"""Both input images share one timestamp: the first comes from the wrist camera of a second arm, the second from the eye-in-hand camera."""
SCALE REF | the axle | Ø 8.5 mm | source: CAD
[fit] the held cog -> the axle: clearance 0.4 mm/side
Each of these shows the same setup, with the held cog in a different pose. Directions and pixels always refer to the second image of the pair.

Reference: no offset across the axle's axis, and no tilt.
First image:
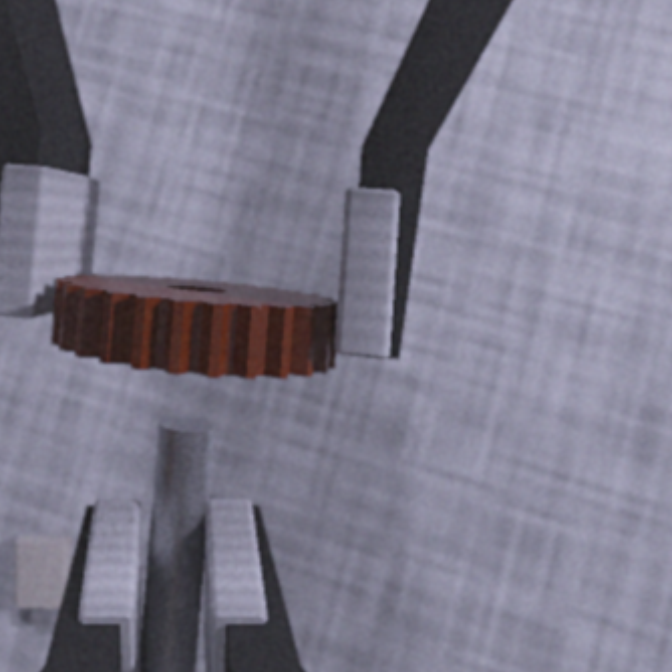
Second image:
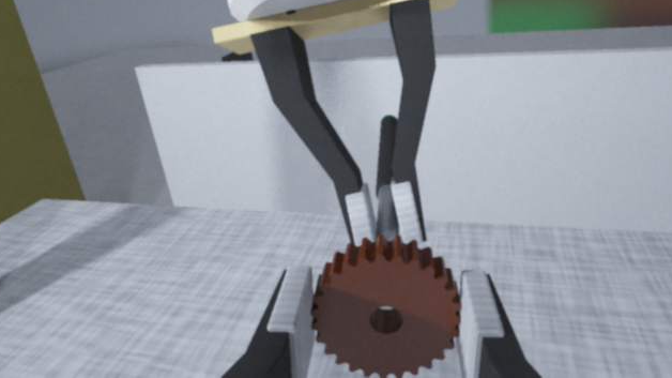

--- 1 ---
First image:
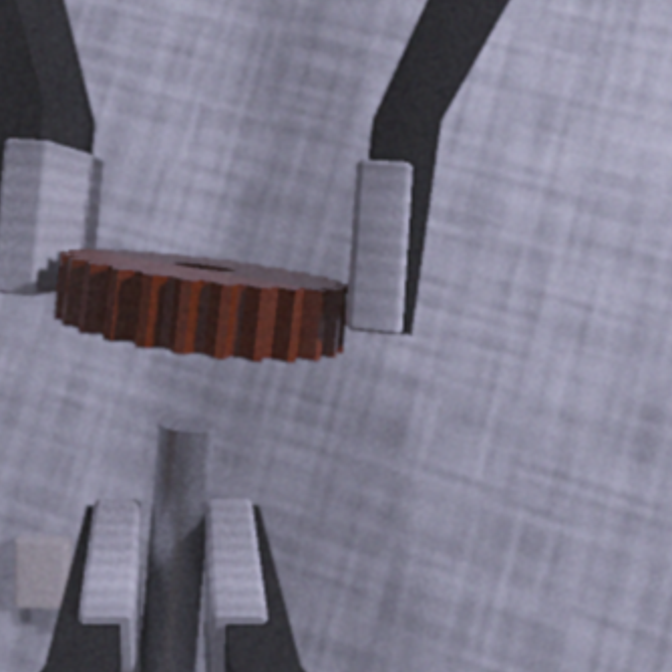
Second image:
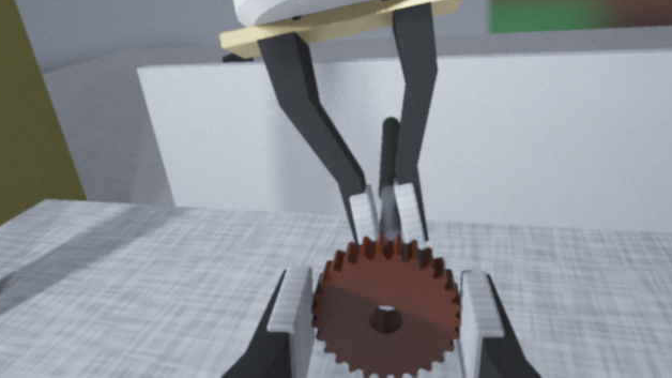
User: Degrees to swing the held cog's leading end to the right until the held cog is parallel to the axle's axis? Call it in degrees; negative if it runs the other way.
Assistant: -2.3
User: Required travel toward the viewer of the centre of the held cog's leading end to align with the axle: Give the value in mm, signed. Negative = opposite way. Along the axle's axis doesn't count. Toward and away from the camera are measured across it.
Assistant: -2
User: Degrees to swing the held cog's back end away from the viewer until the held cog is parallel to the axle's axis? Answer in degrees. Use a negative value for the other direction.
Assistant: 1.5
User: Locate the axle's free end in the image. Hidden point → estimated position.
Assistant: x=390, y=270
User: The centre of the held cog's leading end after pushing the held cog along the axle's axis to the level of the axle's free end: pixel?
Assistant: x=387, y=264
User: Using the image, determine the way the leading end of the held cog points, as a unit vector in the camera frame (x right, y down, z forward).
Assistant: [0.06, -0.26, 0.96]
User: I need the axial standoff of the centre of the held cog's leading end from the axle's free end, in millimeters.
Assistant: 15 mm
